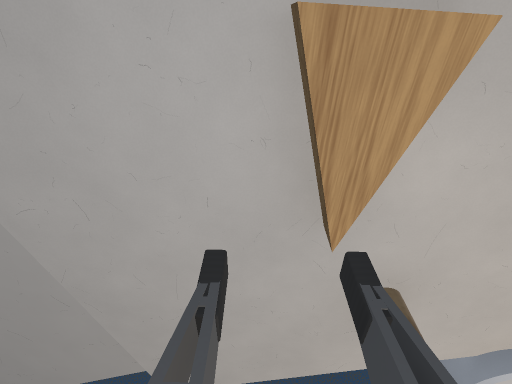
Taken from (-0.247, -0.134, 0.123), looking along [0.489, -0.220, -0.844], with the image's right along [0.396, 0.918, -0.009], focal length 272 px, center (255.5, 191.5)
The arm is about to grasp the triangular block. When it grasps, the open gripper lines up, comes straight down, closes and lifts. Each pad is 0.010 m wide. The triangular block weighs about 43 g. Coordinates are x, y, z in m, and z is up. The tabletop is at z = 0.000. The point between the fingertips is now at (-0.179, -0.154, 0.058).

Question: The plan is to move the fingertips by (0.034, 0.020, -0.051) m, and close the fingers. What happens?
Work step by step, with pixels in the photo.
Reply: Open fingertips: (297, 222) and (368, 223)
Their height above the table: 0.007 m
Way in: clear.
The fingers overlap it by 0.014 m from their tips.
Width at the pads: 0.007 m
Once gripped, the pads press on it about 15° from head-on.
Weight: about 43 g
Center of mass: (360, 111), 0.062 m horizontally from the middle of where it's gripped
The pads can hold that.
Answer: It's held firmly, and lifts cleanly.

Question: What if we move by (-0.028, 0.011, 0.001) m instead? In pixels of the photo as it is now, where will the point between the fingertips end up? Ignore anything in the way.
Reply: (287, 191)

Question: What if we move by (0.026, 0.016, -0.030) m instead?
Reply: (331, 240)

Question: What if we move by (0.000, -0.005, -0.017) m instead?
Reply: (268, 234)

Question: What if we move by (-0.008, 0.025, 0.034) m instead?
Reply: (398, 330)

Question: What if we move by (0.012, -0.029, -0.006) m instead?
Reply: (227, 291)
